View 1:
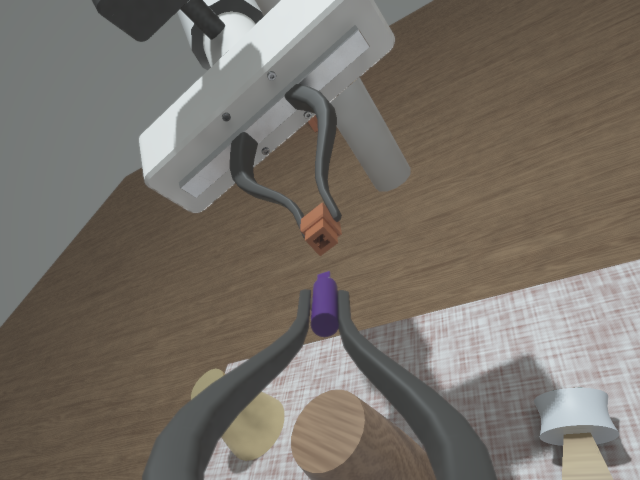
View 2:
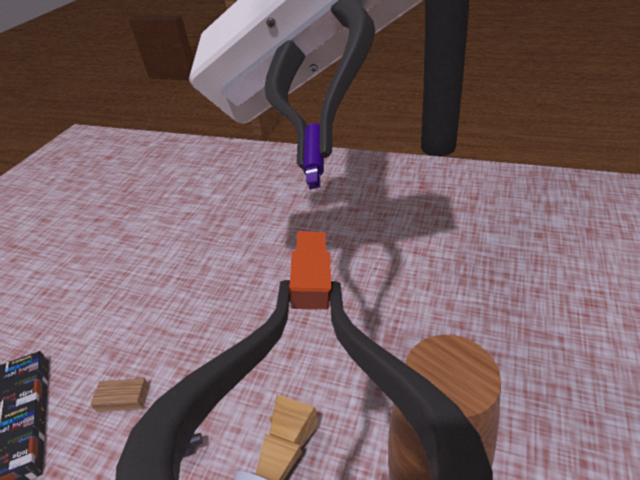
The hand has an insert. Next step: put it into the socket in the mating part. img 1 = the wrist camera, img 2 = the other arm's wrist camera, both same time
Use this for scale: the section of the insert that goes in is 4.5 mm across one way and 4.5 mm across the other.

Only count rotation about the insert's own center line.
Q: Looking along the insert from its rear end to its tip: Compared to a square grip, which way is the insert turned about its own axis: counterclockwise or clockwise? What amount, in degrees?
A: 21° counterclockwise
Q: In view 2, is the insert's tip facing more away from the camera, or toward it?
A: Toward
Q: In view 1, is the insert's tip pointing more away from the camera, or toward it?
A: Away
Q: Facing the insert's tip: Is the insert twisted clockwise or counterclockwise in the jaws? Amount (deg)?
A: 21° clockwise
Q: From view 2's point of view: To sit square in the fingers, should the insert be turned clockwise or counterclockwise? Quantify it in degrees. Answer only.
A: 21° counterclockwise
